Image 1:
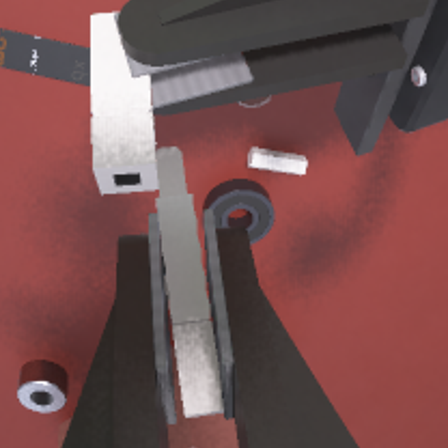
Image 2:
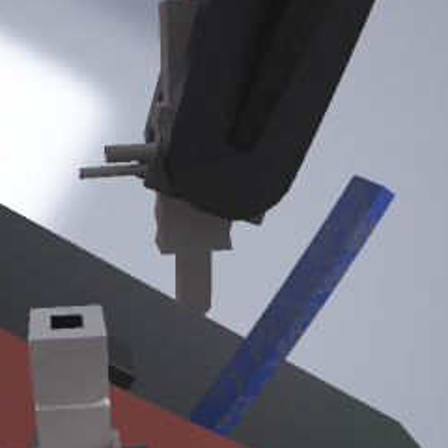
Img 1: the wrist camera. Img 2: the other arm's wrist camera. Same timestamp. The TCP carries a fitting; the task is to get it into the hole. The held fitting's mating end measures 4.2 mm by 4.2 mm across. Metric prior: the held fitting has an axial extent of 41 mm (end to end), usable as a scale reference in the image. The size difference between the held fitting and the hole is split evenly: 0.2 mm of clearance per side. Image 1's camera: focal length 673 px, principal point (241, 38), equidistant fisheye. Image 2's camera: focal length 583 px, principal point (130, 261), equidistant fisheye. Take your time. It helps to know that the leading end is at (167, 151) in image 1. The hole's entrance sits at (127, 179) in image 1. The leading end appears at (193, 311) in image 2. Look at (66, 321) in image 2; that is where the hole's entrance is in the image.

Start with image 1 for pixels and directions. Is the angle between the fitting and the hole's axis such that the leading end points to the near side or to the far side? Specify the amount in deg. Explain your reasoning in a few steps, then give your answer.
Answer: If it were straight, the fitting would be seen about 62° from end-on
It's seen about 64° from end-on
Its back end leans 64 - 62 = 2° to the far side, so its leading end points to the near side
Answer: 2° to the near side

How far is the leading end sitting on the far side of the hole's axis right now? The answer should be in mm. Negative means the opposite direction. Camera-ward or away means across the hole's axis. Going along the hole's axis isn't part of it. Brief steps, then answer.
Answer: Image 1: leading end at (167, 151), hole at (127, 179)
Image 2: leading end at (193, 311), hole at (66, 321)
Let g be the gap along the axis, d the offset away from image 1's camera, and s the offset to the right in image 1
s ≈ 7.3 mm
In image 1 it looks -4.2 mm out along the axis: 0.9 g + 0.43 d - 0.01 s = -4.2
In image 2 it looks 17.6 mm across the axis (right is positive): -1.0 d - 0.04 s = 17.6
Solving: g = 4.0 mm, d = -17.9 mm
Answer: -17.9
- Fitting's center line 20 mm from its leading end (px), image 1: (183, 271)
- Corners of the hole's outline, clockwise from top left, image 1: (113, 175), (138, 173), (140, 183), (116, 185)
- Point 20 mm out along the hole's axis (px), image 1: (134, 282)
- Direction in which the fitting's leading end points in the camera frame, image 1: [-0.16, -0.81, 0.56]
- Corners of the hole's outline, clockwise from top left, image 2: (51, 316), (80, 314), (82, 327), (51, 328)
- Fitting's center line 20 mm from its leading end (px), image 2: (192, 169)
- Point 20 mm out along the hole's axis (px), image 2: (59, 191)
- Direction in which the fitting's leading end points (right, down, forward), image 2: [0.04, 0.93, 0.35]
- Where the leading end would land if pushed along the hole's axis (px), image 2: (192, 336)
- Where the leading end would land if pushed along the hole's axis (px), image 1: (165, 129)

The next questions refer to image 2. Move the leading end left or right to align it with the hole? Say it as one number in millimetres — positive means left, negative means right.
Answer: 18.4

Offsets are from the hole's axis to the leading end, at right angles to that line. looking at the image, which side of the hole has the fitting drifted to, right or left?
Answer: right
